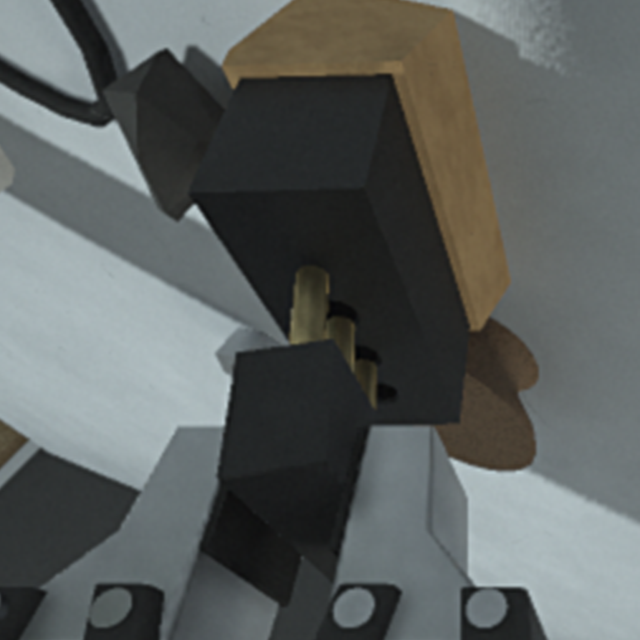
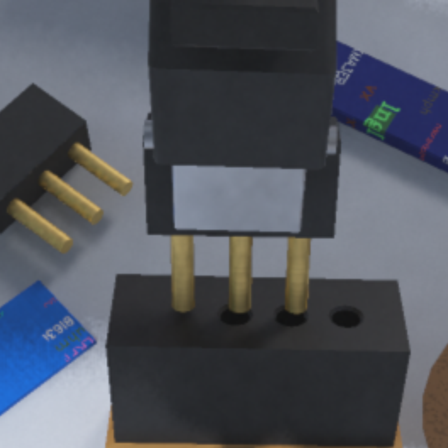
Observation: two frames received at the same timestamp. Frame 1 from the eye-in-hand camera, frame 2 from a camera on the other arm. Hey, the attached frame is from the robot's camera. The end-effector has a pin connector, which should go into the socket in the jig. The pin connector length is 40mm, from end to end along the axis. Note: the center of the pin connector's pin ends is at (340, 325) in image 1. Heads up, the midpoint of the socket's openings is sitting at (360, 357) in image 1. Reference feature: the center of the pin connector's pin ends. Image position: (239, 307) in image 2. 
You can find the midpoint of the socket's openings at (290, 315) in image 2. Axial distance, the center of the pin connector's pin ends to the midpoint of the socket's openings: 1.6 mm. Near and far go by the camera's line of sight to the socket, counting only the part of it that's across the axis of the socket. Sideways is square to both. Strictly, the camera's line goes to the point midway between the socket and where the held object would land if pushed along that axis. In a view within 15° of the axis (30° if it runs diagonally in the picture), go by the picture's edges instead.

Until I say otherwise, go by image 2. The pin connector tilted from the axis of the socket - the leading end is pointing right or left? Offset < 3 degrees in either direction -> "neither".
neither
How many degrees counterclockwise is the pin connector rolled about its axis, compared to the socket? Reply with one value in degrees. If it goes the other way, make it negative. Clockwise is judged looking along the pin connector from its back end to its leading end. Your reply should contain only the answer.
0
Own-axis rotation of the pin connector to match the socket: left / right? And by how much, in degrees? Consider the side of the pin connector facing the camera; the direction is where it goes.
0 degrees
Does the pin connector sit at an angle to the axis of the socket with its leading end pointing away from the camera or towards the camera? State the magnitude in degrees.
Towards, 8 degrees
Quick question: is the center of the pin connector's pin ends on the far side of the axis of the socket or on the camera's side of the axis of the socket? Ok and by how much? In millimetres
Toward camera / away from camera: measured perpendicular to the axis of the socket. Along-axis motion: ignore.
0.0 mm
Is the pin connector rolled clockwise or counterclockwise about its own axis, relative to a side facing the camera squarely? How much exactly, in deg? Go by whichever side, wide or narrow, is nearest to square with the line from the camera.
0 degrees
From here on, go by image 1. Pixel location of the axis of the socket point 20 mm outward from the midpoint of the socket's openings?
(341, 447)
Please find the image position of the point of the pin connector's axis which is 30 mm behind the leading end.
(332, 473)
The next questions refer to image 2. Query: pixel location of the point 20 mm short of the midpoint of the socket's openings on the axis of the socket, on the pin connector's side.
(296, 237)
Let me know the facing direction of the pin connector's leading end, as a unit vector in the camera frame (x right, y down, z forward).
[-0.04, 0.81, 0.59]
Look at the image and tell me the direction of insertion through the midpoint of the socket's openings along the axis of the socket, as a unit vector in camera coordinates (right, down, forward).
[-0.05, 0.72, 0.69]
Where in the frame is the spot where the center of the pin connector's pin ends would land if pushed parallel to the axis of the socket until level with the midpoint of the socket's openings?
(239, 312)
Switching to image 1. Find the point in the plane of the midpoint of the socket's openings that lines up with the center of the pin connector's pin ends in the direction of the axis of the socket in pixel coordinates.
(342, 319)
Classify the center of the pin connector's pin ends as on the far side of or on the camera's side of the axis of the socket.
Camera's side
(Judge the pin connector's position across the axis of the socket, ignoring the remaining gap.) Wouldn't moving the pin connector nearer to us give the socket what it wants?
No
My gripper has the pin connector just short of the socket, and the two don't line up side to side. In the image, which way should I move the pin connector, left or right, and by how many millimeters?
Right, 4.4 mm
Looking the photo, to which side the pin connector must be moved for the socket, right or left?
Right
